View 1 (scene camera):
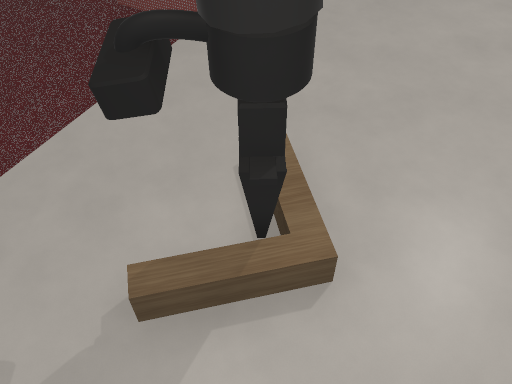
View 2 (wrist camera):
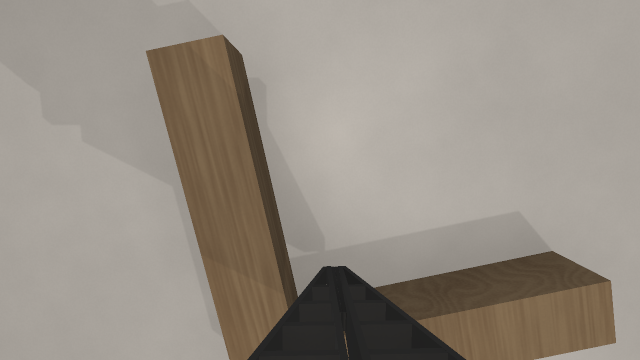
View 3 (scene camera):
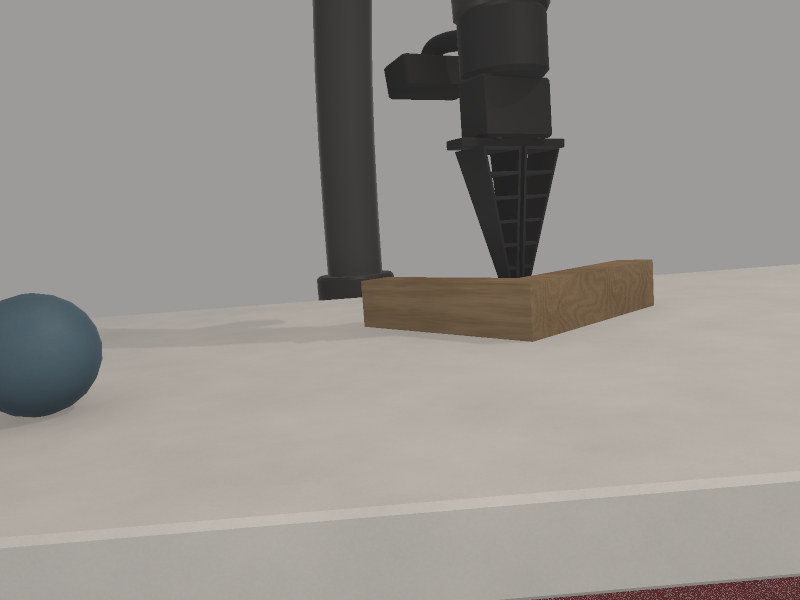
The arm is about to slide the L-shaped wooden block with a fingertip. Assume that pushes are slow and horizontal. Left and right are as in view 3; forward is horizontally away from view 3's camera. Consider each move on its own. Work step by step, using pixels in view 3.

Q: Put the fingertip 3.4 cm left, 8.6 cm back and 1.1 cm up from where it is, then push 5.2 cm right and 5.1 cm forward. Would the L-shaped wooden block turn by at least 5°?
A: Center of mass: (516, 299)
Path: (480, 307) to (553, 291)
Looking along the push, its line passes 3.8 cm right of the center of mass.
Pushing on the right turns it counterclockwise.
Answer: Yes.

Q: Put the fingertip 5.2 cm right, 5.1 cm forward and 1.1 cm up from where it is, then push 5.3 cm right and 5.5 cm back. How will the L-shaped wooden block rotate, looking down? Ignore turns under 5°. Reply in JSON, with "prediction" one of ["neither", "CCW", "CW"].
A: Center of mass: (516, 299)
Path: (573, 276) to (674, 276)
Looking along the push, its line passes 7.1 cm left of the center of mass.
Pushing on the left turns it clockwise.
Answer: {"prediction": "CW"}
